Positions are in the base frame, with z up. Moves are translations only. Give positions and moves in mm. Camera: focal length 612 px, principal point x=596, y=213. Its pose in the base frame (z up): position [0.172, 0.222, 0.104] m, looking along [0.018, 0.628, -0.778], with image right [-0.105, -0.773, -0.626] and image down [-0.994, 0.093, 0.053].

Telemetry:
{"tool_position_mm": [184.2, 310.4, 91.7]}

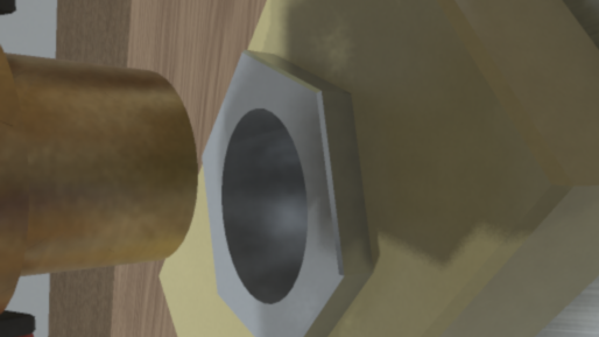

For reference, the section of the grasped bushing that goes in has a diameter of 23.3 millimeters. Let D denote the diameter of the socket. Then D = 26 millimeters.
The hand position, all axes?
[184.2, 310.4, 91.7]
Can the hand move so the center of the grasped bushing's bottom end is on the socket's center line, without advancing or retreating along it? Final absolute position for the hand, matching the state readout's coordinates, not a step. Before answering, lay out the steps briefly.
Now at [184.2, 310.4, 91.7]
Move by [-5.8, -3.6, 0.0]
x: 184.2 - 5.8 = 178.4
y: 310.4 - 3.6 = 306.8
z: 91.7 + 0.0 = 91.7
So: [178.4, 306.8, 91.7]
